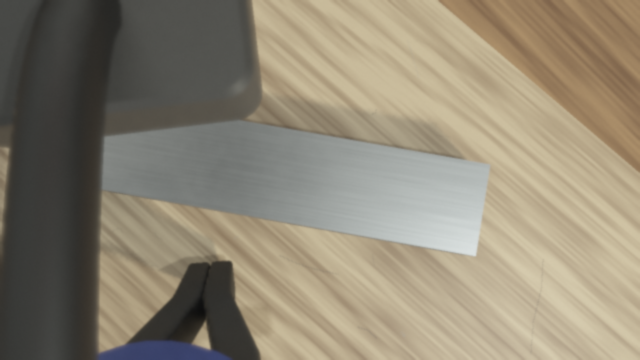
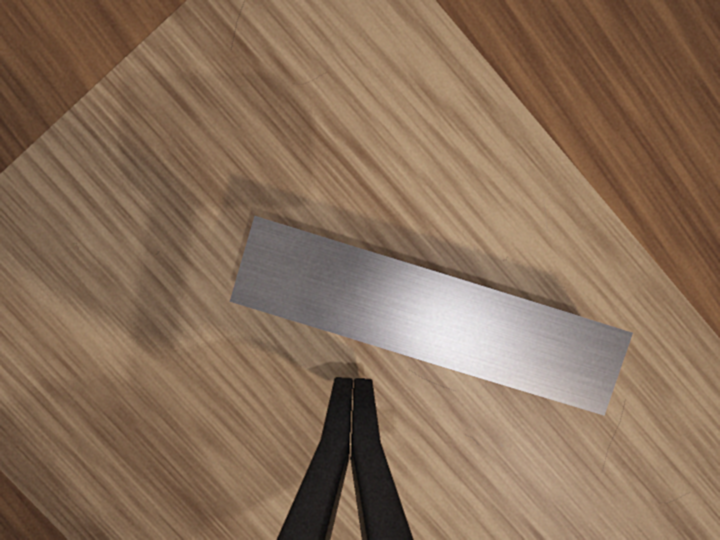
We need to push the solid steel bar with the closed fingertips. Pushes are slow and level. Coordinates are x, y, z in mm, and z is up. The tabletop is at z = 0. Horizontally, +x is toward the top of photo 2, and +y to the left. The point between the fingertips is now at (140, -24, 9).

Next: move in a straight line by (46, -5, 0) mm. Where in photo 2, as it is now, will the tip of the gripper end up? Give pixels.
(364, 280)

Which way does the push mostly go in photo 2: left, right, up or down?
up

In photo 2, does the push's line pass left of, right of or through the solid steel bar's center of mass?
Left of it

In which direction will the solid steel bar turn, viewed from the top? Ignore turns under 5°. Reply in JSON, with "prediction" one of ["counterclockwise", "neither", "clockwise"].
{"prediction": "clockwise"}

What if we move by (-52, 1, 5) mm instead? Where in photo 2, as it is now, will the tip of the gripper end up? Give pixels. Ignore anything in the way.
(349, 518)
